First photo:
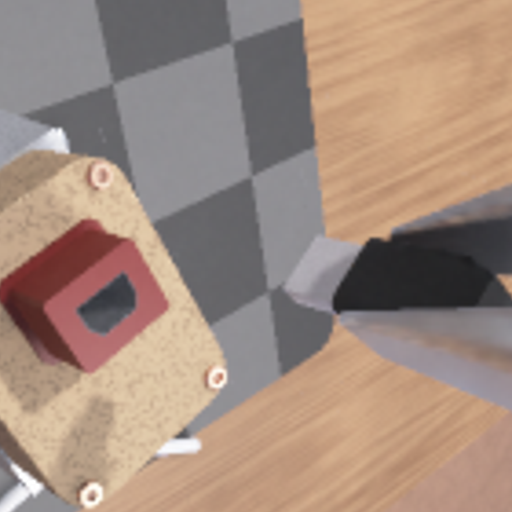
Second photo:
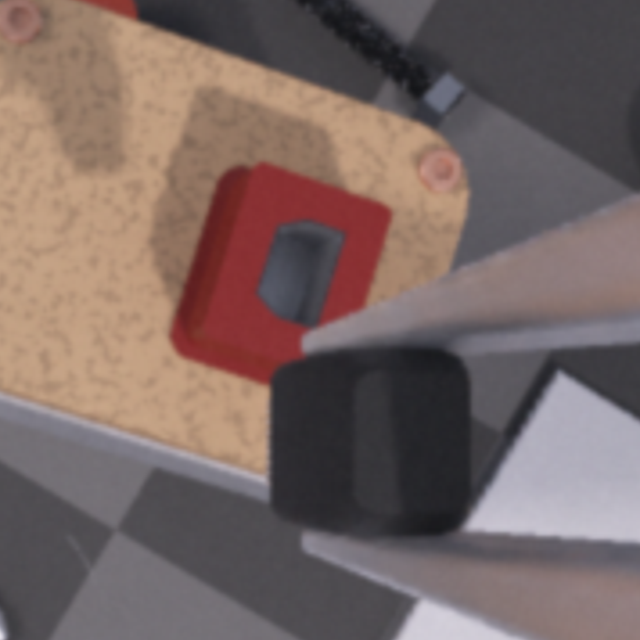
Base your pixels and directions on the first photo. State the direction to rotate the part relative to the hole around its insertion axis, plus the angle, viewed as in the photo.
clockwise, 18°

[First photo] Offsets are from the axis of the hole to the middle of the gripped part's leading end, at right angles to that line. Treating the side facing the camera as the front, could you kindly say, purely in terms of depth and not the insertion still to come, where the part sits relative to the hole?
Behind it

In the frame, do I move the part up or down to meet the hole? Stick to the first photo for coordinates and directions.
down

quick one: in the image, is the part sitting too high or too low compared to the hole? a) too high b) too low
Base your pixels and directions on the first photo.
a

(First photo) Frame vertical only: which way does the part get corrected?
Toward the bottom
